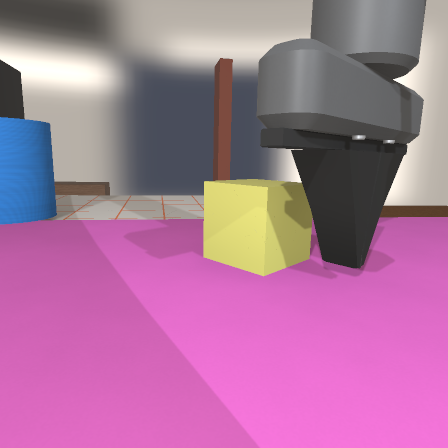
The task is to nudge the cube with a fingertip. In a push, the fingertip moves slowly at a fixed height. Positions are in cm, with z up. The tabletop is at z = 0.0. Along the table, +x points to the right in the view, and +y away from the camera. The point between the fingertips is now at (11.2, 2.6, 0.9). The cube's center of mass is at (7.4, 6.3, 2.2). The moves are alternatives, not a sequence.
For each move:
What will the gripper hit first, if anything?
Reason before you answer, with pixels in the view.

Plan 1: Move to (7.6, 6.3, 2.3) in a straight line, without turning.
Path of the gripper's tip: (342, 263) to (261, 219)
Height above the table: 0.9 cm to 2.3 cm
After 2.1 cm, a finger hits the cube at (292, 185).
Answer: The cube

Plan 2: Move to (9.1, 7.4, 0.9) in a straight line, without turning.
Path of the gripper's tip: (342, 263) to (282, 239)
Height above the table: 0.9 cm to 0.9 cm
After 2.2 cm, a finger hits the cube at (299, 184).
Answer: The cube

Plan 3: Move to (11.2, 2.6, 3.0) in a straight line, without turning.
Path of the gripper's tip: (342, 263) to (346, 220)
Height above the table: 0.9 cm to 3.0 cm
Nothing is in the way.
Answer: Nothing
